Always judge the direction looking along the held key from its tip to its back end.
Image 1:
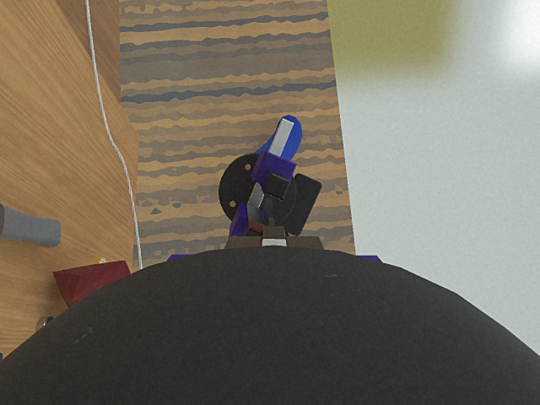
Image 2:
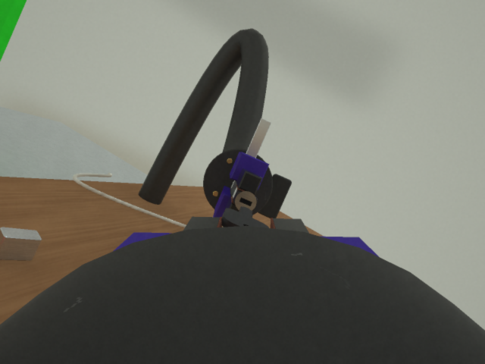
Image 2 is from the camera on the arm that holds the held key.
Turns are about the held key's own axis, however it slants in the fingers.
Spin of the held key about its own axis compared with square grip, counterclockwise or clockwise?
counterclockwise
